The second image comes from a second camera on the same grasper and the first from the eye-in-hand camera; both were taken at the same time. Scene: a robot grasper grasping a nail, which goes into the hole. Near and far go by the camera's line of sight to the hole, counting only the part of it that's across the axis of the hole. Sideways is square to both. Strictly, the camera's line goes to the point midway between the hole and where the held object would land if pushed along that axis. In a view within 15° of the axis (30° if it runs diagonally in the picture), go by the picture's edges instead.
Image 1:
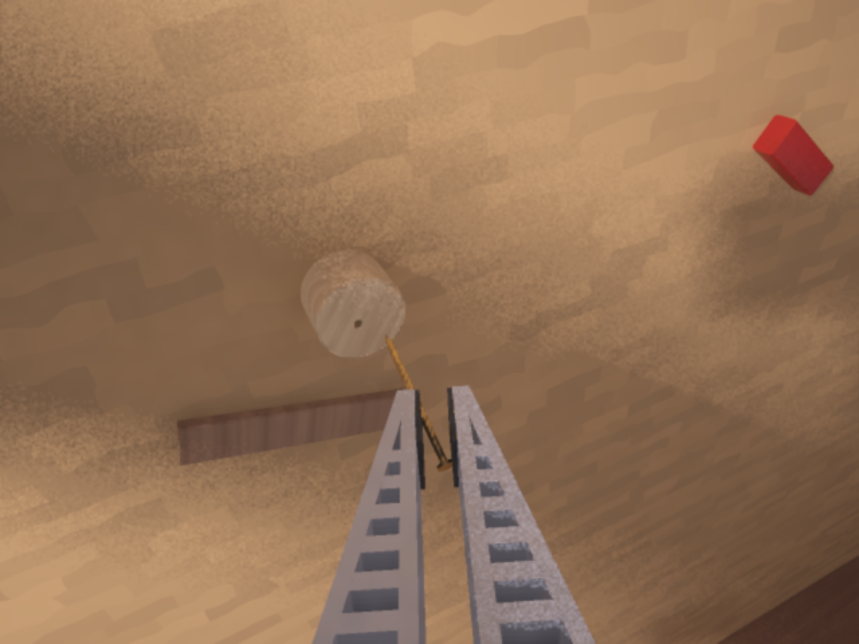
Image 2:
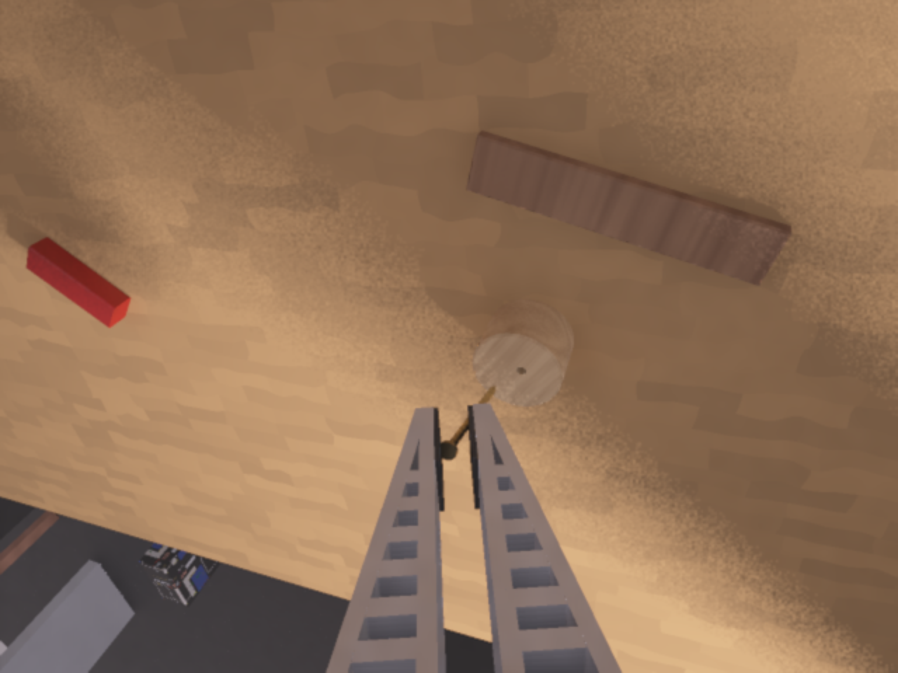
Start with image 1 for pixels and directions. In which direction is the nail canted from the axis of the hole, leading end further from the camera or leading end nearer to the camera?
nearer
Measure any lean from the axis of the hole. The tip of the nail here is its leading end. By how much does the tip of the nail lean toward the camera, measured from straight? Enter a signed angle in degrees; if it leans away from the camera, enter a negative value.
18.3°
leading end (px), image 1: (385, 334)
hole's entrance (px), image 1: (358, 324)
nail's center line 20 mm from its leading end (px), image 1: (411, 391)
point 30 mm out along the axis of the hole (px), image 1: (394, 385)
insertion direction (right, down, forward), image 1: [-0.41, -0.51, 0.76]
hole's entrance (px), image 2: (521, 371)
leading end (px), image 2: (495, 386)
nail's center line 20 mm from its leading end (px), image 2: (475, 412)
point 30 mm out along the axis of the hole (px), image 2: (492, 441)
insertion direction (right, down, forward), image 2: [0.34, -0.56, 0.76]
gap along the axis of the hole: 8.6 mm
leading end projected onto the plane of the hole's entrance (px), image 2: (503, 368)
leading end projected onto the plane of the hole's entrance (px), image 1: (375, 319)
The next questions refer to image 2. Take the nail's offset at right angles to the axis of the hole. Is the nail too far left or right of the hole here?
left
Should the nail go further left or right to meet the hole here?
right
